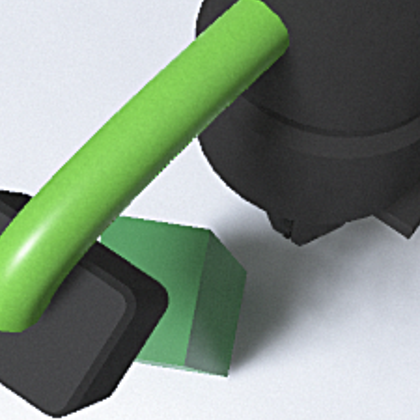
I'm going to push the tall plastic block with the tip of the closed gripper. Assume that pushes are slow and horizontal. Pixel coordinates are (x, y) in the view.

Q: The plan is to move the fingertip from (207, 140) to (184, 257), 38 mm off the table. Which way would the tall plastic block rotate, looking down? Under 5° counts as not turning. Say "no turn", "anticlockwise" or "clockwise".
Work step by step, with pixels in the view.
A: In the view, it goes mostly down.
The center of mass is at (174, 305).
The push's line passes through the center of mass.
Pushing down, through the center of mass, slides it with almost no turn.
Answer: no turn
